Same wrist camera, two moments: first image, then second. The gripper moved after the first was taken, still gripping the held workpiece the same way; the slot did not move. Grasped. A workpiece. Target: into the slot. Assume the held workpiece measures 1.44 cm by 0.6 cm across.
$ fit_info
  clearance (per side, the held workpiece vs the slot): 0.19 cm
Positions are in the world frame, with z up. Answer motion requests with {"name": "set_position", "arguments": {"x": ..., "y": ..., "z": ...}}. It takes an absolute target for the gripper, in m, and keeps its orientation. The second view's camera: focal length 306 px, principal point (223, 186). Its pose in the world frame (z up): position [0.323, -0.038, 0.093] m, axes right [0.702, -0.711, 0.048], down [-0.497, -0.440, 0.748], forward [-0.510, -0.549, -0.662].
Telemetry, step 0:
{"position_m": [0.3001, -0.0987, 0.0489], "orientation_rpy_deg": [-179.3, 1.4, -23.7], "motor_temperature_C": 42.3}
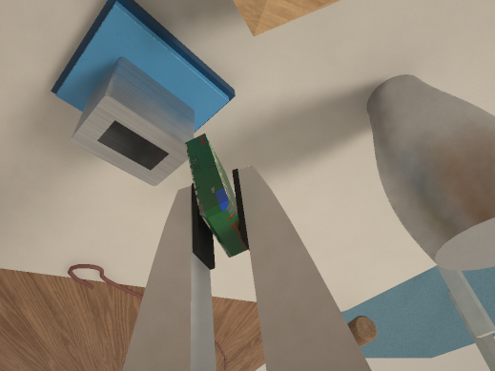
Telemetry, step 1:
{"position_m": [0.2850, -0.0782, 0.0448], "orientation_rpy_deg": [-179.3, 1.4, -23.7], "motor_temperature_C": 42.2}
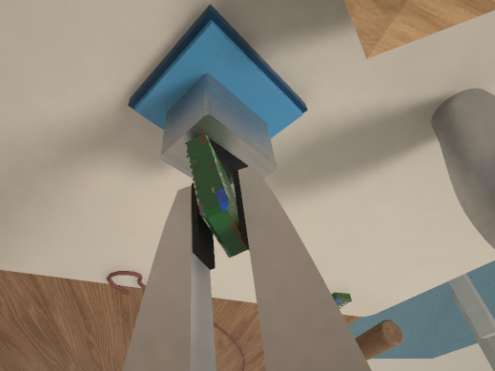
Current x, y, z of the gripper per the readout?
[0.2850, -0.0782, 0.0448]

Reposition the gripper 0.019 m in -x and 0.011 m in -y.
{"name": "set_position", "arguments": {"x": 0.2660, "y": -0.0892, "z": 0.0448}}

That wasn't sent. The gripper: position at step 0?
[0.3001, -0.0987, 0.0489]

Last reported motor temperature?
42.2 C
